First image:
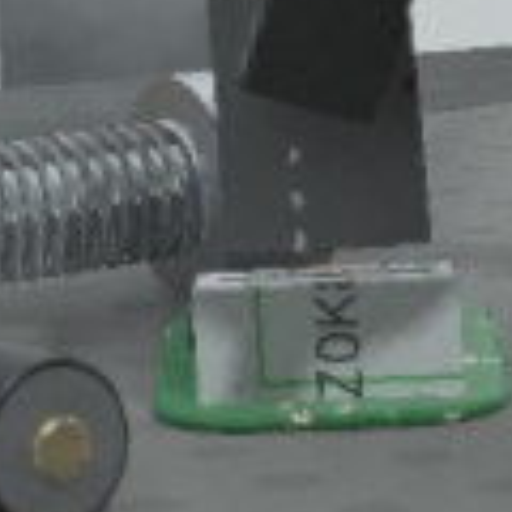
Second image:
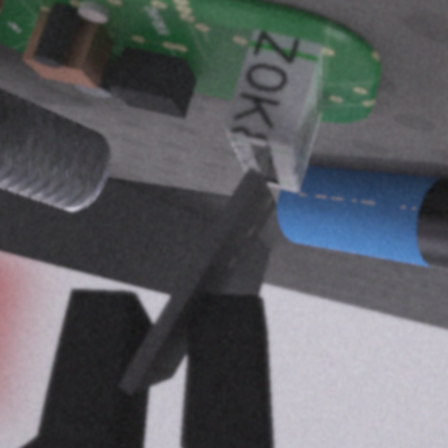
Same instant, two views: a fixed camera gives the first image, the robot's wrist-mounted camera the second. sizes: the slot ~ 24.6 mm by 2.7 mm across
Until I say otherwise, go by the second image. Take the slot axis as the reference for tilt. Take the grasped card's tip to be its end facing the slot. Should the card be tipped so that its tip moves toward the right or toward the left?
Its tip should move toward the left.

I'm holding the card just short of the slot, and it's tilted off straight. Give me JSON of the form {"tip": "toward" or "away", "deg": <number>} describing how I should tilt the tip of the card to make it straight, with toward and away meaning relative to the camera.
{"tip": "away", "deg": 3}

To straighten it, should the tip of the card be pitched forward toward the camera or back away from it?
The tip should be pitched back away from the camera.

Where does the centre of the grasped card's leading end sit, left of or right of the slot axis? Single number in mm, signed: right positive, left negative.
+0.7

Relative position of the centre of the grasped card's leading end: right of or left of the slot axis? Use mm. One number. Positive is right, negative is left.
+0.7
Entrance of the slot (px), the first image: (324, 274)
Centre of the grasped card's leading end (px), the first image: (328, 250)
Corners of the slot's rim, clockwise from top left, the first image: (219, 277), (429, 267), (430, 272), (219, 281)
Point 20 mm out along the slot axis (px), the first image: (314, 105)
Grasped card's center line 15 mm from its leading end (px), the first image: (318, 123)
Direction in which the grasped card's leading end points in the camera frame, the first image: [0.06, 0.97, -0.22]
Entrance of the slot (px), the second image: (266, 166)
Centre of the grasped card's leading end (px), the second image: (265, 187)
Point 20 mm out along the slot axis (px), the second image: (228, 303)
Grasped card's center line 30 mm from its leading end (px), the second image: (154, 370)
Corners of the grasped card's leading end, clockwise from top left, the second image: (249, 166), (264, 174), (278, 204), (266, 197)
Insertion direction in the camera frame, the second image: [0.25, -0.97, 0.06]
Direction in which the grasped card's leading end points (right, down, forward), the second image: [0.52, -0.85, 0.04]
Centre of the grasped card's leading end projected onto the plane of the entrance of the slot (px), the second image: (271, 166)
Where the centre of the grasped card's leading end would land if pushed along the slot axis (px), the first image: (330, 275)

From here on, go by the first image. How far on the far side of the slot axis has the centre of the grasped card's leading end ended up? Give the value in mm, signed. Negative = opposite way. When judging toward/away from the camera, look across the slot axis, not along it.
-0.8

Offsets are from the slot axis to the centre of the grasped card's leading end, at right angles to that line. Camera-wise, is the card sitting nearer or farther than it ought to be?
nearer
